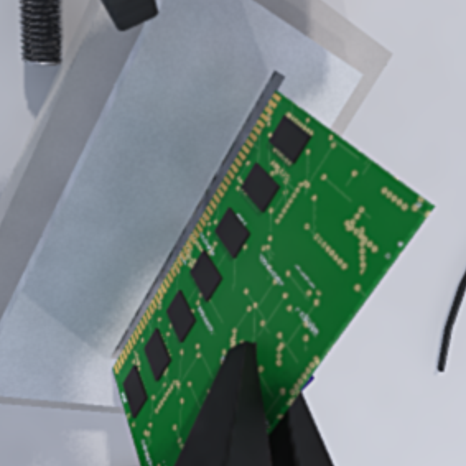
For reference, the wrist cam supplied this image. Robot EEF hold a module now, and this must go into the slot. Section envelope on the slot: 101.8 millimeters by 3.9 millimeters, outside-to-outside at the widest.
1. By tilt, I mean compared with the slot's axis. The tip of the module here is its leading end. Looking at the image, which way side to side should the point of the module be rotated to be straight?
Right

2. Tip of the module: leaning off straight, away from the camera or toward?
Toward

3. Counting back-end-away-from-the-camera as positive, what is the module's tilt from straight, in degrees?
6 degrees

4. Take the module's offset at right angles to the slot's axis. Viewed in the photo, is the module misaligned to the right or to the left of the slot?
Left

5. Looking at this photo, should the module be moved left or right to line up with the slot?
It should be moved right.

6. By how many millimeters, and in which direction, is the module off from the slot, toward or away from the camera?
2.0 mm away from the camera
